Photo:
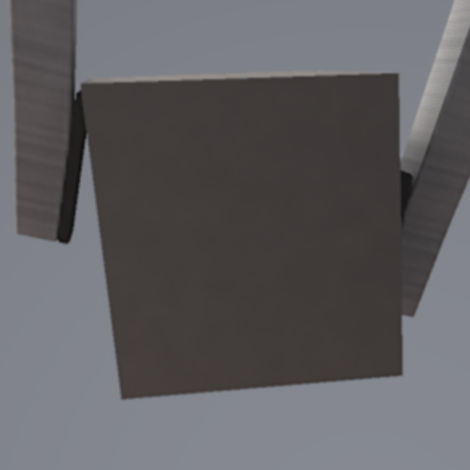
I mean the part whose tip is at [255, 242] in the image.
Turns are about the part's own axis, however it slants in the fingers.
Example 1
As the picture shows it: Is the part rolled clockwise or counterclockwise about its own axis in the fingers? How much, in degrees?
16° counterclockwise
